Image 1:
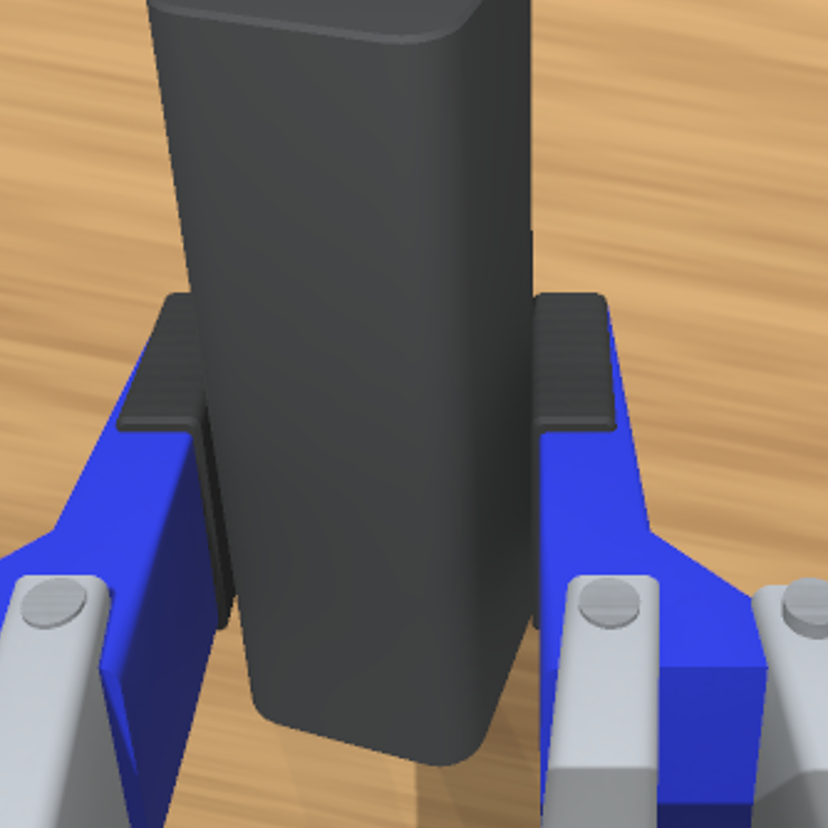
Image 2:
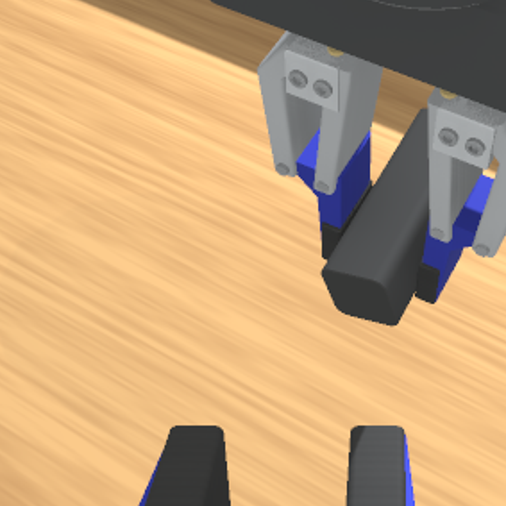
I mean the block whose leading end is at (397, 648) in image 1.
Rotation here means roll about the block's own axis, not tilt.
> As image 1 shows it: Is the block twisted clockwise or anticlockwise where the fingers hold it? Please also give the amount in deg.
17° clockwise
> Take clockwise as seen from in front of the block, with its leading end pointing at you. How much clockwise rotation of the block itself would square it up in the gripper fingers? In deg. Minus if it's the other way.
17
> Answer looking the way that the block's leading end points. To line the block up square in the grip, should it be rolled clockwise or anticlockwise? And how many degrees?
17° anticlockwise
